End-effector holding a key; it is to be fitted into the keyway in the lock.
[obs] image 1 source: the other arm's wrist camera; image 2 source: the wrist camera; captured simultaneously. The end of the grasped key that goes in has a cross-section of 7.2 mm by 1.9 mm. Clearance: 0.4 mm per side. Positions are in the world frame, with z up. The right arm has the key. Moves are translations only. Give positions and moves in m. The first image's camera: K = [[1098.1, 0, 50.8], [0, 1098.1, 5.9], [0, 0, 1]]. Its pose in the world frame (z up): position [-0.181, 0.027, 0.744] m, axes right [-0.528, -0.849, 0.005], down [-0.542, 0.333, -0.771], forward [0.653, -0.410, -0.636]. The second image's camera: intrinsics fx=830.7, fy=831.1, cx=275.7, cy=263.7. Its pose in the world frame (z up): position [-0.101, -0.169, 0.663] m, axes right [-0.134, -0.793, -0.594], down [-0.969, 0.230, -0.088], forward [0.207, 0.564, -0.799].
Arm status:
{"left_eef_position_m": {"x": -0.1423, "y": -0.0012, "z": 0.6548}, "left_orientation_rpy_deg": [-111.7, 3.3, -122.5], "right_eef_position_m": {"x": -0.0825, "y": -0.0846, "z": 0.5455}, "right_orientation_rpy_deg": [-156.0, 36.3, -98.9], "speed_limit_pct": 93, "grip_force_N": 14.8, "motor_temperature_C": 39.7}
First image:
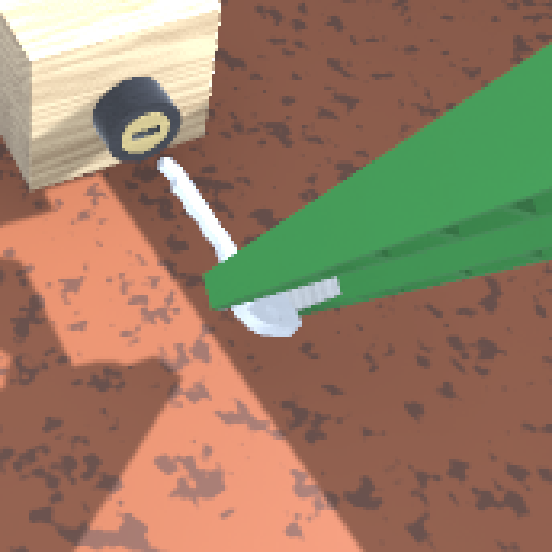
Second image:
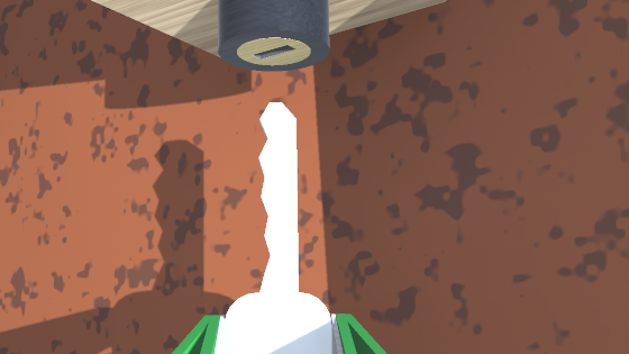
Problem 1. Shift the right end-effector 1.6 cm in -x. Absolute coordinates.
{"x": -0.0985, "y": -0.0846, "z": 0.5455}
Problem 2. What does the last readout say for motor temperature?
39.7 C
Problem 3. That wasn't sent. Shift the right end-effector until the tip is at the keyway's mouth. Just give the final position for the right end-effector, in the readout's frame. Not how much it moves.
{"x": -0.0731, "y": -0.0860, "z": 0.5458}
